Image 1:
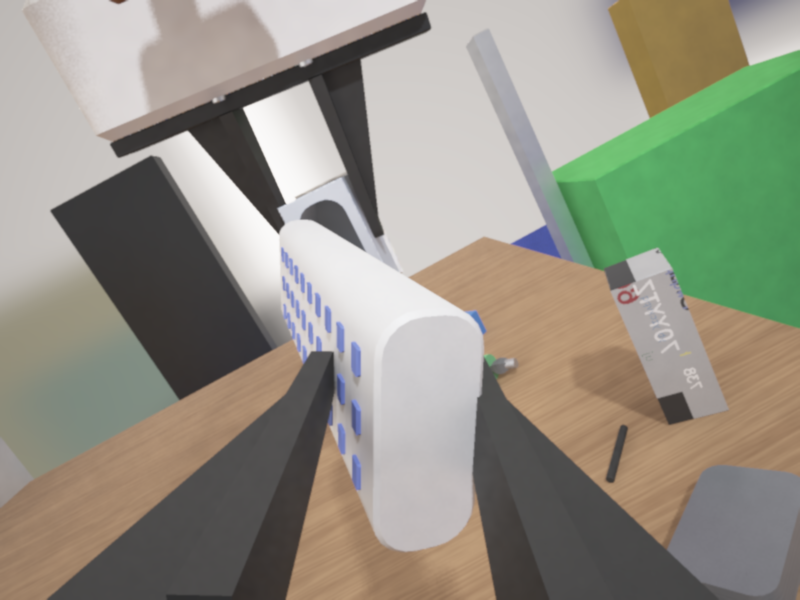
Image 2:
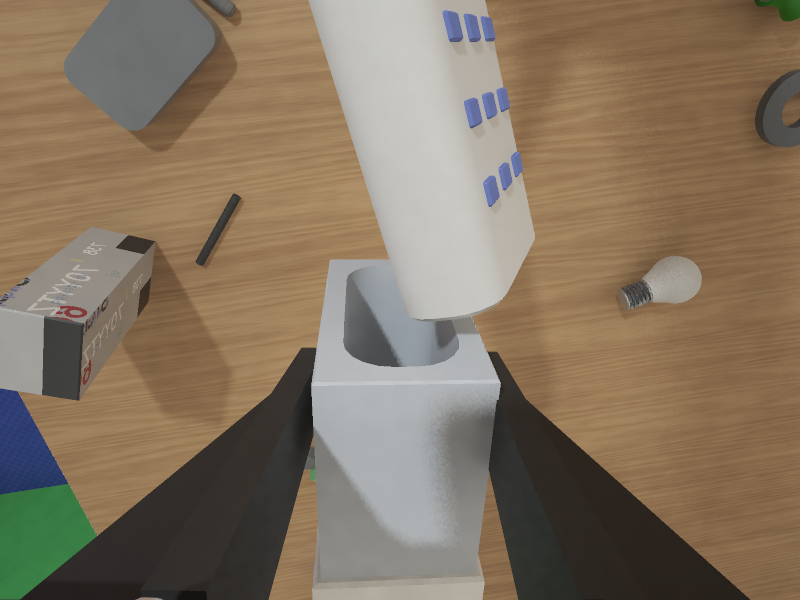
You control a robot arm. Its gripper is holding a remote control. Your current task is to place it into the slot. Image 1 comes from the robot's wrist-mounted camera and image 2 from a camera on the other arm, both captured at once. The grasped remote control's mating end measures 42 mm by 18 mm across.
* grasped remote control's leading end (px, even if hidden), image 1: (303, 273)
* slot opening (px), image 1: (339, 252)
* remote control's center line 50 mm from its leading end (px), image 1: (326, 304)
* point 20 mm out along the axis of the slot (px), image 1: (333, 263)
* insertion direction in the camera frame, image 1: [0.00, -0.29, 0.96]
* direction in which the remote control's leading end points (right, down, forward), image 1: [-0.32, -0.24, 0.92]
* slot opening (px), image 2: (396, 306)
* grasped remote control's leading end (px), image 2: (477, 273)
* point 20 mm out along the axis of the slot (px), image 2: (399, 205)
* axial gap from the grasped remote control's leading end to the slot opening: 7 mm
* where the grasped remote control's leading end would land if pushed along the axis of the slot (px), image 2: (474, 305)
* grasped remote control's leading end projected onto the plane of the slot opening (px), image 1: (306, 269)
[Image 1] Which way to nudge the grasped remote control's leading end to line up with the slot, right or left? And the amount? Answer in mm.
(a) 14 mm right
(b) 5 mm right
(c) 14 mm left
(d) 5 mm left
a
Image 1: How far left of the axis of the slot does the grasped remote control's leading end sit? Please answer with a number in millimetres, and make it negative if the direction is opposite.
14
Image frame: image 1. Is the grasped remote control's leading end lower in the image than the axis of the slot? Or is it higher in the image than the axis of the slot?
lower
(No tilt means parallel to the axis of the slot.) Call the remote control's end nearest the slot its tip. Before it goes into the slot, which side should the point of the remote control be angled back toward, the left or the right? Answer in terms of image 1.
It should be angled back toward the right.
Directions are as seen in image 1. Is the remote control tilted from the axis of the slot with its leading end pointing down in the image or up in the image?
down
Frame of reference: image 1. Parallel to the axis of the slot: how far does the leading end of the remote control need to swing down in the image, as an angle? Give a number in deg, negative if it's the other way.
-2
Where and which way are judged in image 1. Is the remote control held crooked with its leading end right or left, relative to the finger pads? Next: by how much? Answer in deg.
left, 19°
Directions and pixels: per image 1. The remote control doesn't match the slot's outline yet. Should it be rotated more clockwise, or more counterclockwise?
It should be rotated more counterclockwise.
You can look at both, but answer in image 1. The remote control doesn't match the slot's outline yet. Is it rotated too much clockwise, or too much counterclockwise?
It's rotated too much clockwise.
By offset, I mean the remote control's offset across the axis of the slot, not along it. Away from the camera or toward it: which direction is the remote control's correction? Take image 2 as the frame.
Toward the camera.
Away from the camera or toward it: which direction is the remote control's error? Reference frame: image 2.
Away from the camera.
